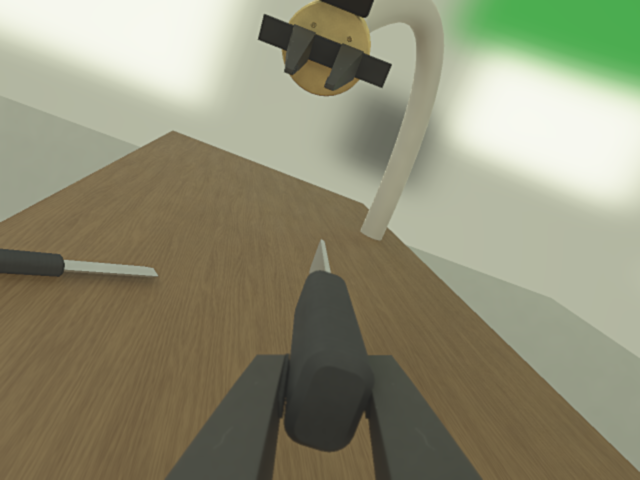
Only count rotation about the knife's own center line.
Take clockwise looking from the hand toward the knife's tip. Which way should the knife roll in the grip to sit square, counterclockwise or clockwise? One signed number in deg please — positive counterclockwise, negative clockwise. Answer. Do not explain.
20
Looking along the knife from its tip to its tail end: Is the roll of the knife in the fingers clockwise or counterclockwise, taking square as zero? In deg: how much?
Counterclockwise, 20°
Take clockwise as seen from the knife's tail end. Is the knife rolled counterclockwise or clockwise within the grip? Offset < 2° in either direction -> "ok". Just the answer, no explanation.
Clockwise
